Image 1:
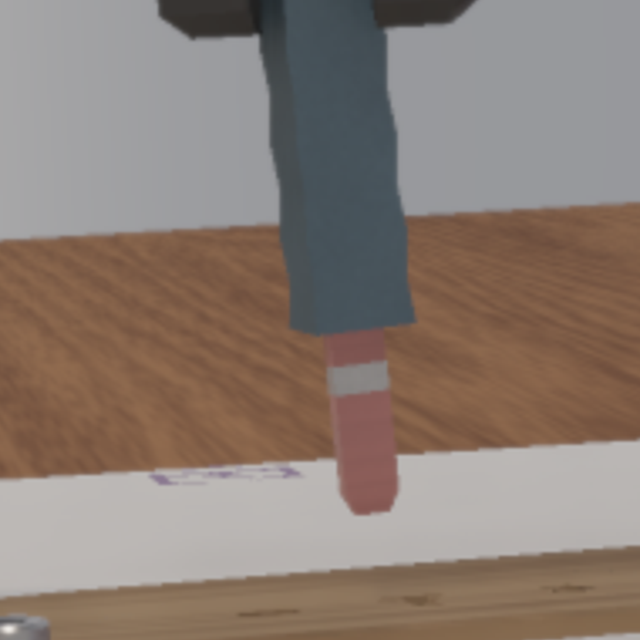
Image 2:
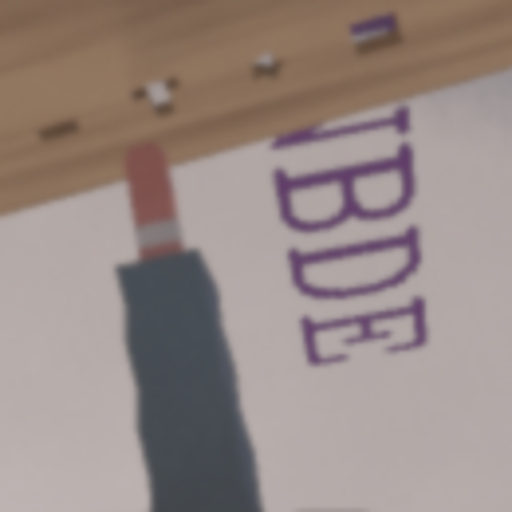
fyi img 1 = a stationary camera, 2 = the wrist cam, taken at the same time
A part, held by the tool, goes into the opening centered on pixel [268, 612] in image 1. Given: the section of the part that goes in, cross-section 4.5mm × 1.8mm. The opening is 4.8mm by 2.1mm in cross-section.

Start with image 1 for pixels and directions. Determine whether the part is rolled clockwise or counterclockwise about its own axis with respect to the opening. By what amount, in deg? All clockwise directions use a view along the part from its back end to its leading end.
Unclear from this view: probably between 17° clockwise and 12° counterclockwise. A closer look or another angle would help.
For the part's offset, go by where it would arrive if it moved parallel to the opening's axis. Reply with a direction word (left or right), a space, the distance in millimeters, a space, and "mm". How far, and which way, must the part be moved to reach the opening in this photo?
left 9 mm
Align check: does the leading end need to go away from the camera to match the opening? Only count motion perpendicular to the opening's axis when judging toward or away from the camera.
No
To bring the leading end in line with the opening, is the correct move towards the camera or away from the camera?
Towards
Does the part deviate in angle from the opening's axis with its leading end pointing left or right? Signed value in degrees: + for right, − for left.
3
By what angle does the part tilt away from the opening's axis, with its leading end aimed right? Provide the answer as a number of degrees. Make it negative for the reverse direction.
3
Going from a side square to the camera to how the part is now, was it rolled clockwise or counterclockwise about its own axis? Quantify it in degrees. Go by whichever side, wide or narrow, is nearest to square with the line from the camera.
Can't tell exactly from this view: somewhere between 7° clockwise and 21° counterclockwise. A closer look or another angle would help.
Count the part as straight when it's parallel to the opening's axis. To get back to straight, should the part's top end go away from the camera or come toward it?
Away
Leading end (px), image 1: [371, 513]
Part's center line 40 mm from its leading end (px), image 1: [320, 16]
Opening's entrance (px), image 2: [58, 130]
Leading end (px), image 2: [143, 146]
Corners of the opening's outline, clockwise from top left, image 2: [36, 130], [74, 119], [80, 130], [42, 142]
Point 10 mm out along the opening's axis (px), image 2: [70, 203]
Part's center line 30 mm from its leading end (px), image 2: [196, 441]
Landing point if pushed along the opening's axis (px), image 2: [131, 97]
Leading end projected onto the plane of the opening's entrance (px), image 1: [376, 600]
